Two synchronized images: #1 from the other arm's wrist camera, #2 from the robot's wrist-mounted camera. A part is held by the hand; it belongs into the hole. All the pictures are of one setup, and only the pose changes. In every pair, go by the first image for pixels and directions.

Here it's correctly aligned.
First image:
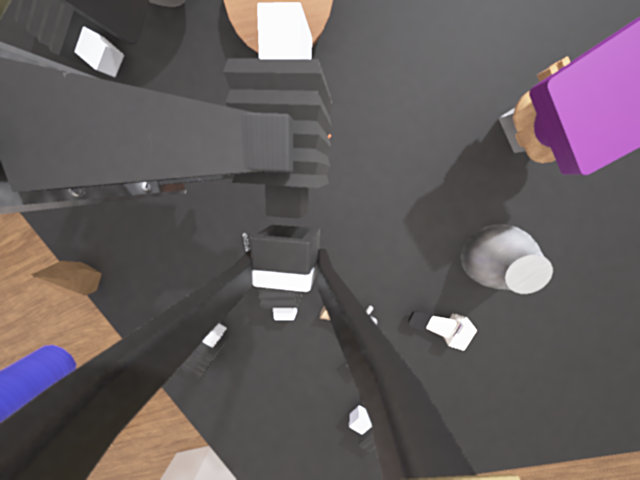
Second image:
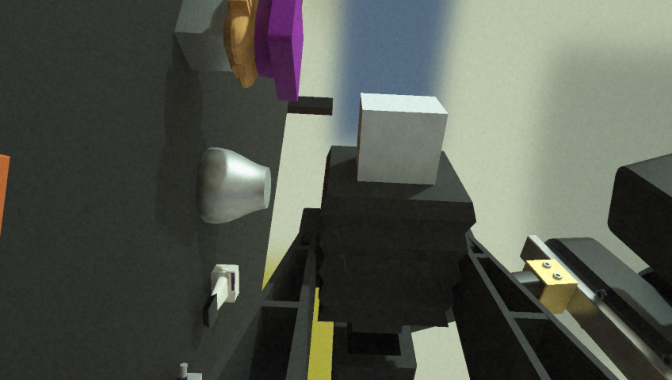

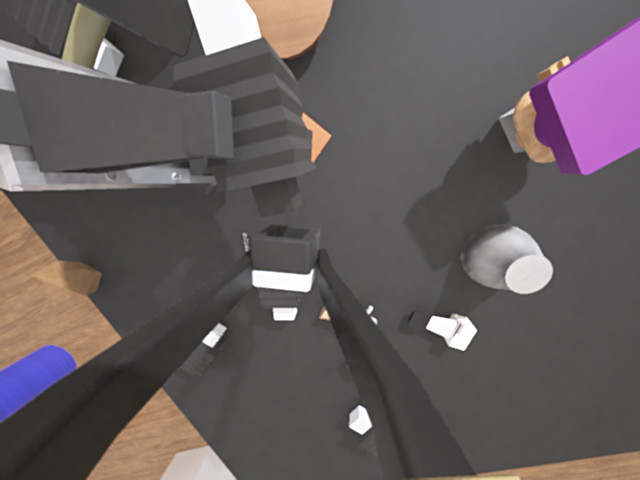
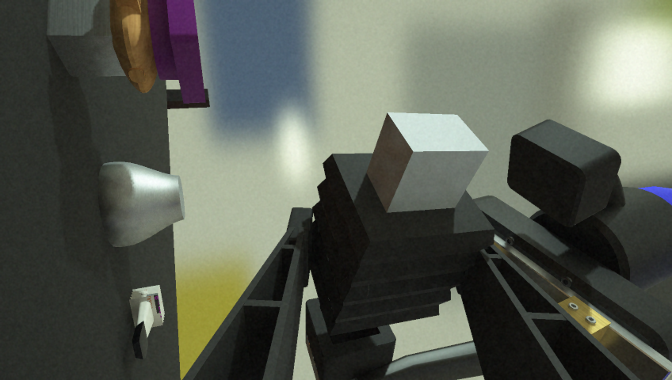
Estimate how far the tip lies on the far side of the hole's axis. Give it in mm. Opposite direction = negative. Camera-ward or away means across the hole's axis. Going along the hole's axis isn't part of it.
-1
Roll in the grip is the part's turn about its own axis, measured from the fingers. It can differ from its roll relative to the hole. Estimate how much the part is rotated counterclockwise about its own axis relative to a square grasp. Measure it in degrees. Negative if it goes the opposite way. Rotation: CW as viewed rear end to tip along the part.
19
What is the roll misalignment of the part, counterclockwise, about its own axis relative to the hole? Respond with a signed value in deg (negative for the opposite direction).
1
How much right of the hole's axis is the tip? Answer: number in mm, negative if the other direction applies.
-3
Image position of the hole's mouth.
[288, 232]

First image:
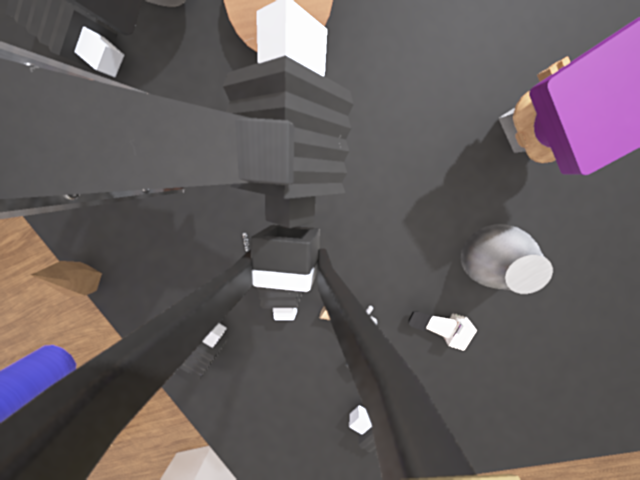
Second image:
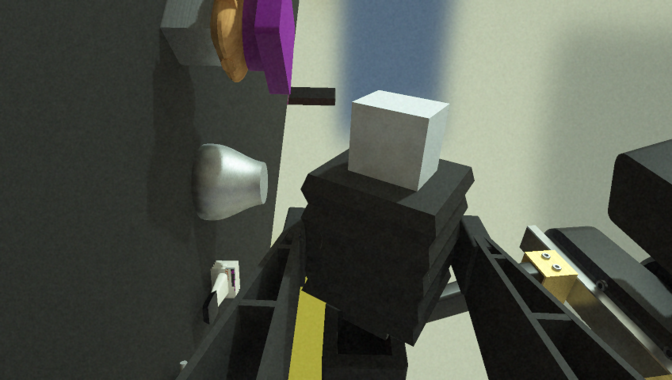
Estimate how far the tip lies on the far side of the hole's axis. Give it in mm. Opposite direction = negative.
-4
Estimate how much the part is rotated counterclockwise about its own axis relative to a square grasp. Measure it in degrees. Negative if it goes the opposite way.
-31
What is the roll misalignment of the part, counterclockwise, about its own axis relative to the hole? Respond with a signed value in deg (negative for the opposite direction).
-31
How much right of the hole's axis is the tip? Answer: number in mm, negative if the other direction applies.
1
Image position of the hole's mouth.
[288, 232]

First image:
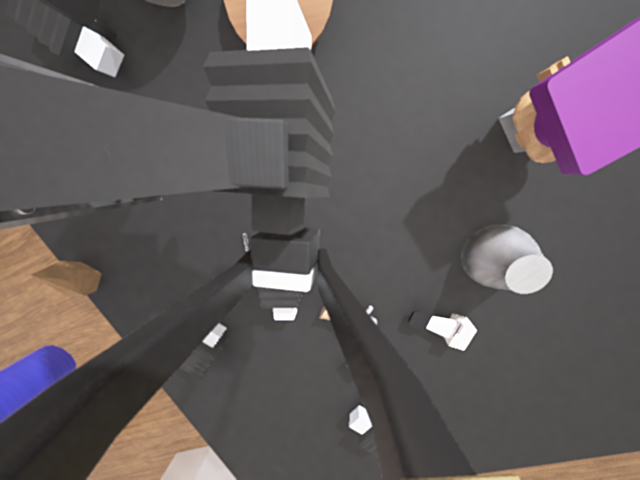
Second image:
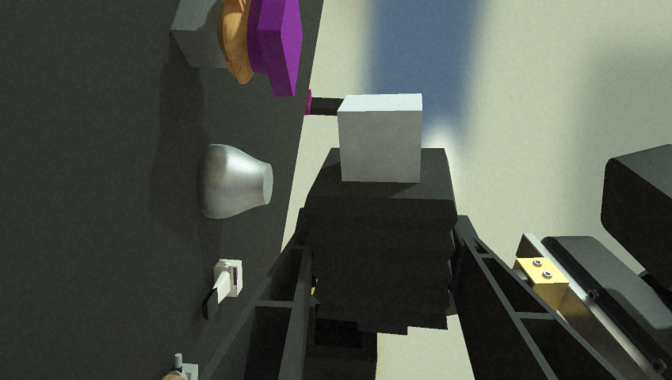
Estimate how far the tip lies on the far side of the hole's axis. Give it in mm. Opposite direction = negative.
-16
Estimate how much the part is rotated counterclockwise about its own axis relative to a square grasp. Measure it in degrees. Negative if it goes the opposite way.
-9
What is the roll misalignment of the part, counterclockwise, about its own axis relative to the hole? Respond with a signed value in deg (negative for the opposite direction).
-5
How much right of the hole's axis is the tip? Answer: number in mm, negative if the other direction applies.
-4
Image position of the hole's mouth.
[288, 232]

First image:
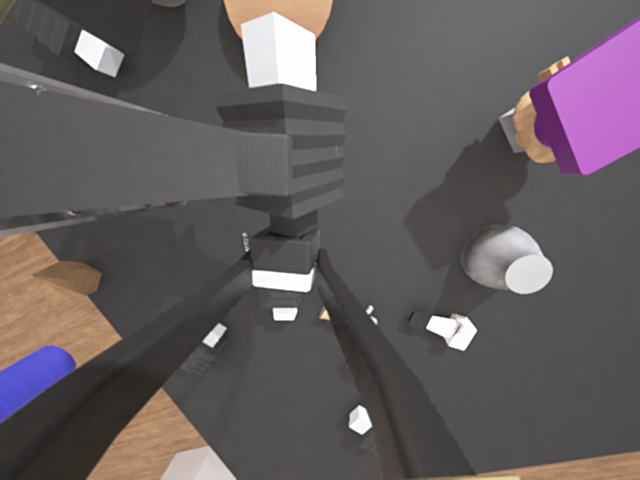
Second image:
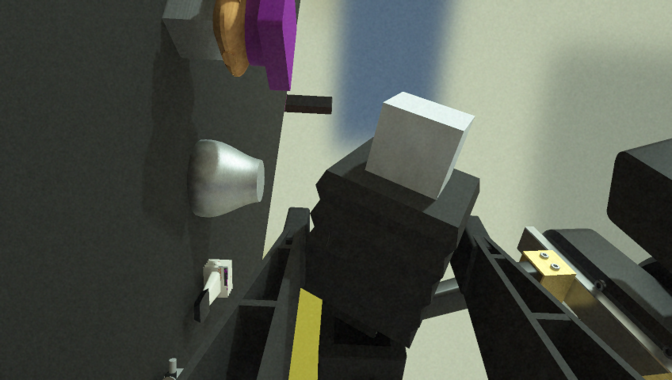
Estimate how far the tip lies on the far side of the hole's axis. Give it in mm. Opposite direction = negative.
-1
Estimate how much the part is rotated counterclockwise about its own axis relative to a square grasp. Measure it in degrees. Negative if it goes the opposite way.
-26
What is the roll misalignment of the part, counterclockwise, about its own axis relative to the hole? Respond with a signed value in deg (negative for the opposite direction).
-26
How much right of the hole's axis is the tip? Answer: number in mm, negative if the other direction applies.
3
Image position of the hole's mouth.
[288, 232]

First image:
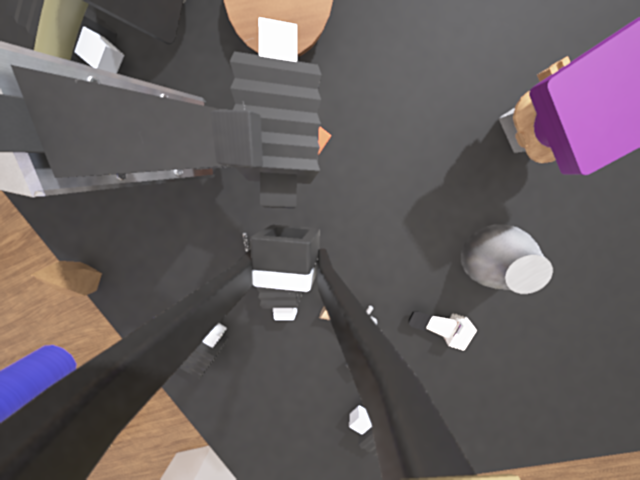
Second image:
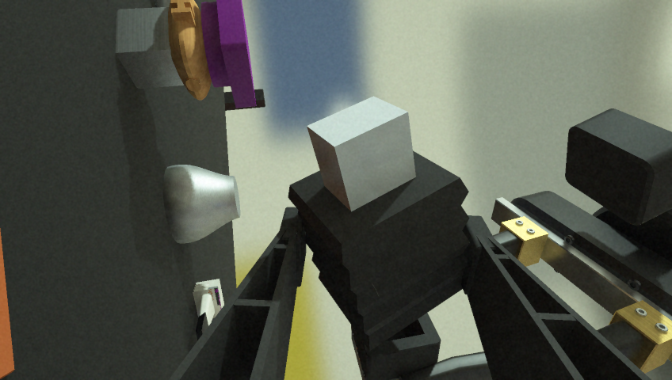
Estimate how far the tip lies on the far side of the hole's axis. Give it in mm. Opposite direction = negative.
3
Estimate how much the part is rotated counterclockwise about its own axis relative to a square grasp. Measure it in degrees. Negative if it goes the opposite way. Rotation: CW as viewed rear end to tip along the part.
30
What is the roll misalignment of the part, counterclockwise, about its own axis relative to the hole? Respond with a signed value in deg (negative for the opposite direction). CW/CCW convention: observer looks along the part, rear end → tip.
17
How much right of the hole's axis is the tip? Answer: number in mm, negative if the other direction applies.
-4
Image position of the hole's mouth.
[288, 232]
